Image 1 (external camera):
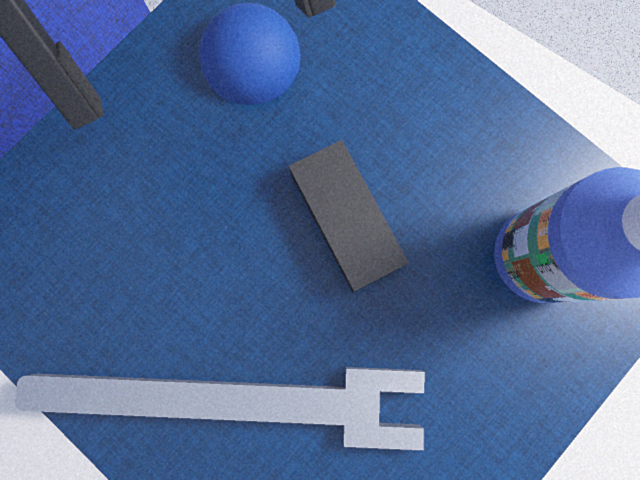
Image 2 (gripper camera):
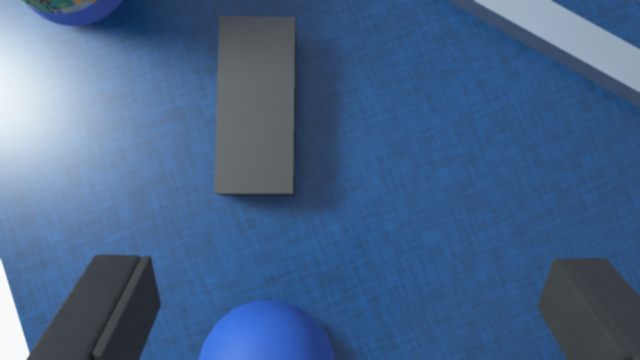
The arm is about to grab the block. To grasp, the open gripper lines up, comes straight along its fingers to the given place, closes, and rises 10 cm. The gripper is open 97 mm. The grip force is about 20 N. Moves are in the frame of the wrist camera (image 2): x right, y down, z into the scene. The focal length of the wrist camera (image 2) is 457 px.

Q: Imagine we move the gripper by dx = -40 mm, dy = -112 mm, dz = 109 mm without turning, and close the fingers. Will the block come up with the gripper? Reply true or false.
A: false
